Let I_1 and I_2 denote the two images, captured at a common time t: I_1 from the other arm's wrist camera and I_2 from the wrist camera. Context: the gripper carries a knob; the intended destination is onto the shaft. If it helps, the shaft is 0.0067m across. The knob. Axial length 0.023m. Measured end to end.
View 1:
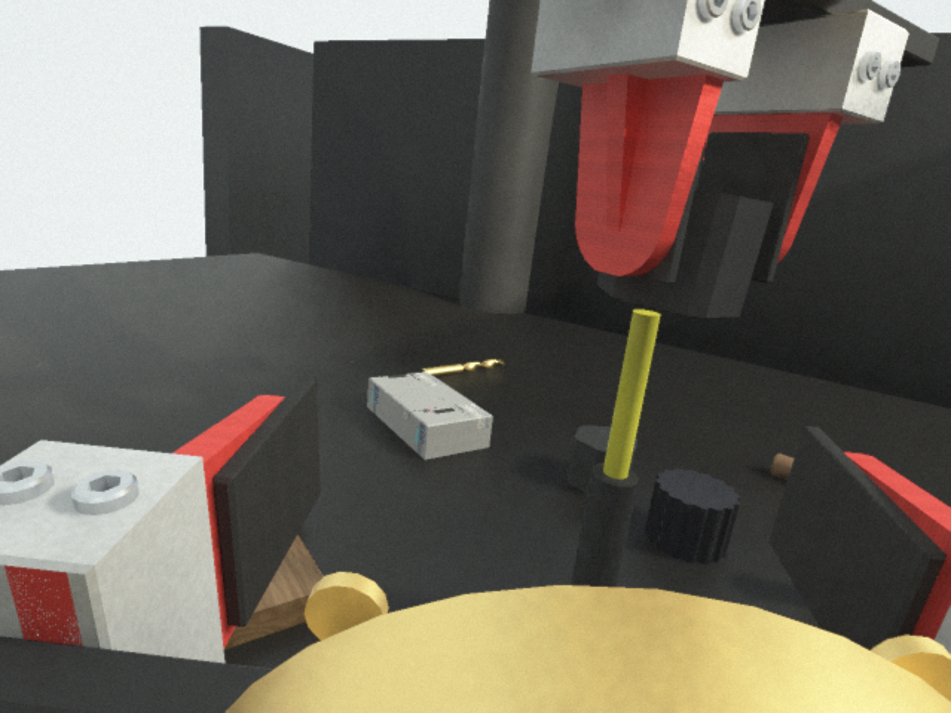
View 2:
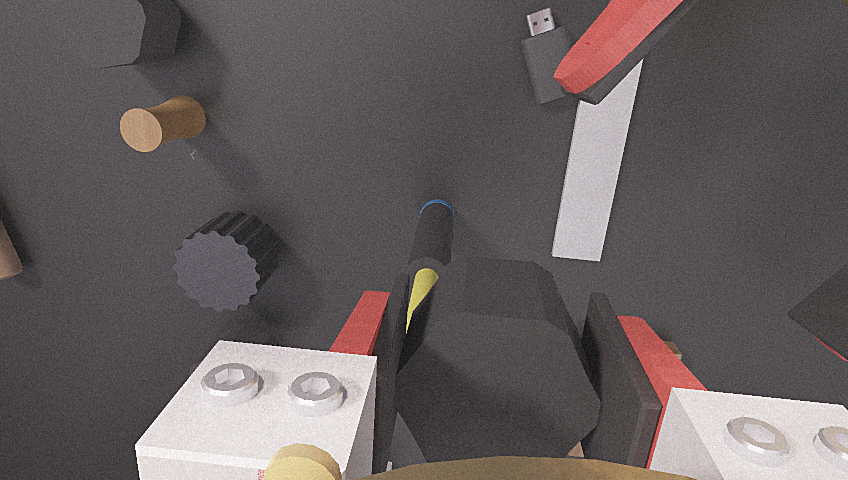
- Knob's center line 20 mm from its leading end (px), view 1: (690, 205)
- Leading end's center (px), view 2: (492, 328)

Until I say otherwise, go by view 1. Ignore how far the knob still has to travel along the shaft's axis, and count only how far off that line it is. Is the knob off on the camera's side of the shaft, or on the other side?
the camera's side
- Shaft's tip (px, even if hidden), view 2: (411, 371)
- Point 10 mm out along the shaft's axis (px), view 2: (406, 401)
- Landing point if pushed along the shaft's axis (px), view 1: (659, 333)

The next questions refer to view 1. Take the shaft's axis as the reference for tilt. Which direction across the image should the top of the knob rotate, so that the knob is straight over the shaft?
Left

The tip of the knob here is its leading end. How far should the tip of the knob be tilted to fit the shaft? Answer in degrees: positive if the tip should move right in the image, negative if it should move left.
+3°
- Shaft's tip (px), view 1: (646, 312)
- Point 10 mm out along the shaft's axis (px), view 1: (654, 273)
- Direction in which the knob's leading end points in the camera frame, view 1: [-0.15, 0.94, 0.30]
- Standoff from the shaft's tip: 7 mm
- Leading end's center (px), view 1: (665, 300)
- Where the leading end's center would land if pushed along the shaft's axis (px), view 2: (491, 309)
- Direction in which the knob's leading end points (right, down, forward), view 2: [0.11, -0.32, 0.94]

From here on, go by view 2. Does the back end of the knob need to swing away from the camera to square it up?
Yes
